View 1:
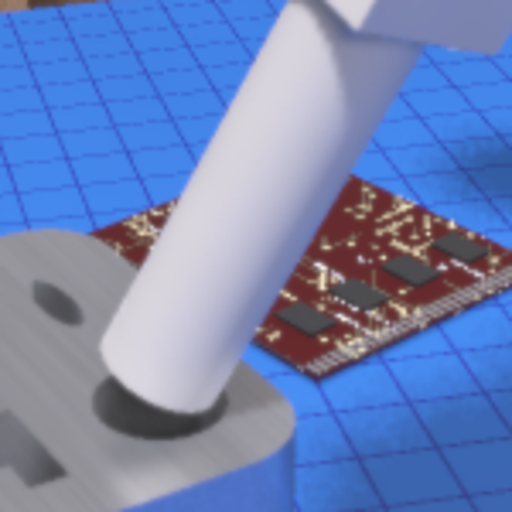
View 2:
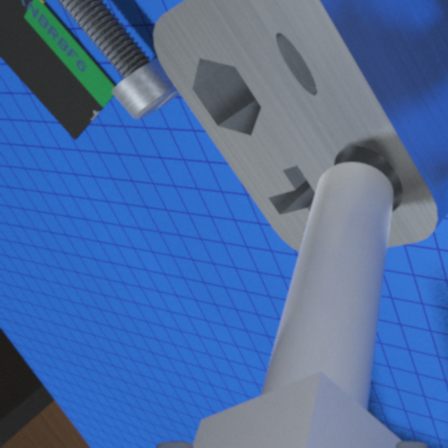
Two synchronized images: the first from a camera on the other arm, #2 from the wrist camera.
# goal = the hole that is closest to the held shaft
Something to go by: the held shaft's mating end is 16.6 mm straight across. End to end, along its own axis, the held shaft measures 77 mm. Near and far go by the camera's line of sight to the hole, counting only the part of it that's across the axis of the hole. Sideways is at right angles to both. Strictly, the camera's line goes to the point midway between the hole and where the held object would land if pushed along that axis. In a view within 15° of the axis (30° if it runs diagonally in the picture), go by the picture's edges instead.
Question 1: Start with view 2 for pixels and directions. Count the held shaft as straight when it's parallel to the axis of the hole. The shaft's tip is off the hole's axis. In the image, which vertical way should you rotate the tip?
Down

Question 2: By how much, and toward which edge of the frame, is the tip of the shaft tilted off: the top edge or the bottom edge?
21° toward the top edge

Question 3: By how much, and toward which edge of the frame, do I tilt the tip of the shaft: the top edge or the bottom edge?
21° toward the bottom edge

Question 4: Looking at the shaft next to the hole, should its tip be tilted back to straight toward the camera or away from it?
Its tip should be tilted back toward the camera.

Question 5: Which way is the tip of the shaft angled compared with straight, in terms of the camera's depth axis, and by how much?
Away from the camera, 17°

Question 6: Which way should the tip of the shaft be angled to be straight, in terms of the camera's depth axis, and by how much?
Toward the camera, 17°
